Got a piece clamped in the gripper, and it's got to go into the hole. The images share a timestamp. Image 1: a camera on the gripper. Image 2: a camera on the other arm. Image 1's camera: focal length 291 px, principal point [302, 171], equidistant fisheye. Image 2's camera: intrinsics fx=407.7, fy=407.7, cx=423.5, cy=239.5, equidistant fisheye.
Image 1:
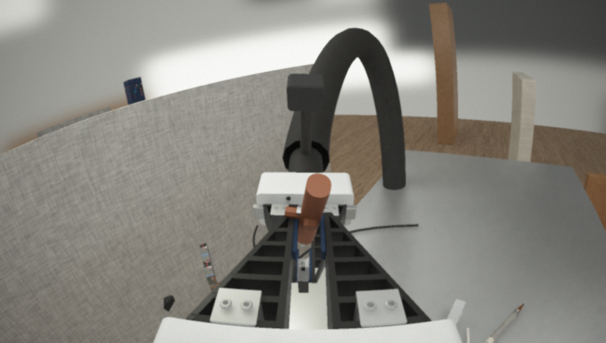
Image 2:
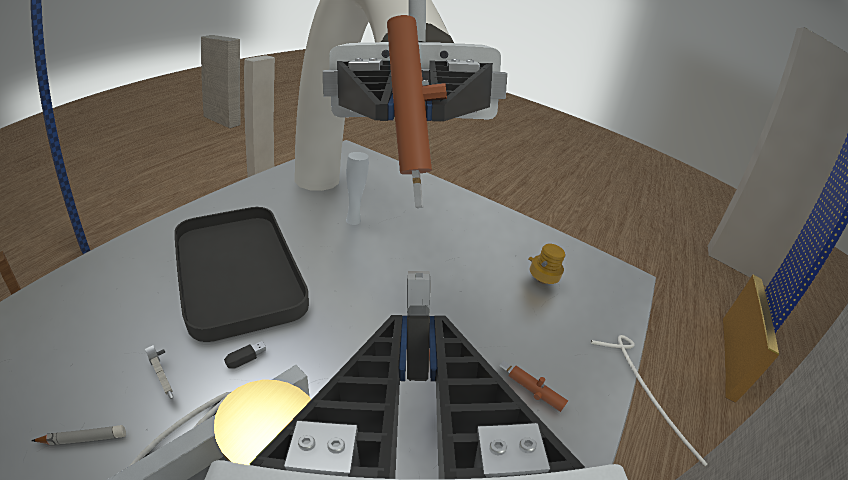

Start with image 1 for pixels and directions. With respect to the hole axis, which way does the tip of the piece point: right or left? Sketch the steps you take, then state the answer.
Tip at [303, 242]
50 mm back along its center line: [311, 211]
If it were straight, that would be at [302, 199]
The difference has a component of 9.2 px right
At about 1.78 px/mm, that's 9.2 / 1.78 = 5.2 mm
Its tail end leans asin(5.2 / 50) = 6° that way, so its tip points left
So: left
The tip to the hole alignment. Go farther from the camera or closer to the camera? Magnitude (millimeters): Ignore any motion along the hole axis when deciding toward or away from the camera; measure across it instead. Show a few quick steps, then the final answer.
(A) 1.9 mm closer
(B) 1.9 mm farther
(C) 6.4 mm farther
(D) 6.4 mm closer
Image 1: tip at [303, 242], hole at [303, 266]
Image 2: tip at [419, 207], hole at [418, 275]
Let g be the gap along the axis, d the offset away from image 1's camera, and s the offset to the right in image 1
s ≈ 0.3 mm
In image 1 it looks 17.2 mm out along the axis: 0.41 g + 0.91 d = 17.2
In image 2 it looks 25.4 mm out along the axis: 0.97 g - 0.25 d - 0.01 s = 25.4
Solving: g = 27.8 mm, d = 6.4 mm
So: D
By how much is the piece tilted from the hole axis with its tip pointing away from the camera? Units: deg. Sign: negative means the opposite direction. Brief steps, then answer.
If it were straight, the piece would be seen about 29° from end-on
It's seen about 21° from end-on
Its tail end leans 29 - 21 = 8° closer to the camera, so its tip points farther from the camera
So: +8
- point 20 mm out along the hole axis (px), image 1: [302, 255]
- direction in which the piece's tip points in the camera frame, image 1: [-0.10, 0.56, 0.82]
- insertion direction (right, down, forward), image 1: [0.01, 0.68, 0.73]
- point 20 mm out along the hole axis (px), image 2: [419, 226]
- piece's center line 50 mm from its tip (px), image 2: [407, 82]
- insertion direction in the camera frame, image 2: [-0.01, 0.99, 0.17]
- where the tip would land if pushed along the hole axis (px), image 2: [418, 279]
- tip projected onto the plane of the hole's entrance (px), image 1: [303, 259]
